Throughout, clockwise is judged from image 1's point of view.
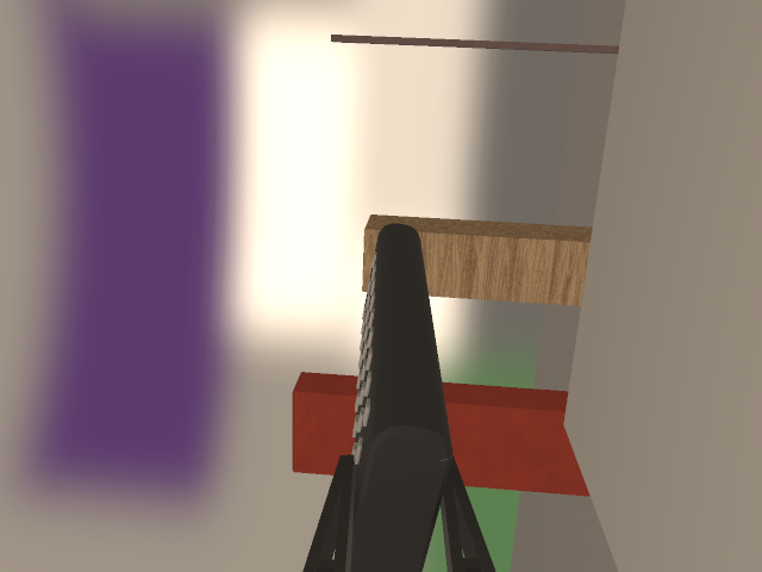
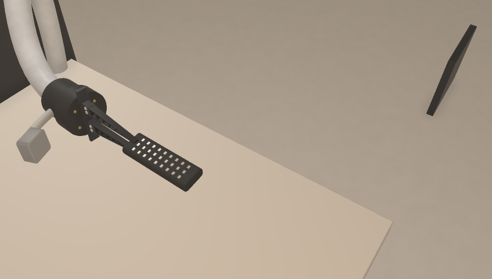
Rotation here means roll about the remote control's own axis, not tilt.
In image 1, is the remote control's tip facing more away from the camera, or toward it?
away

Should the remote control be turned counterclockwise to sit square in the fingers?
yes
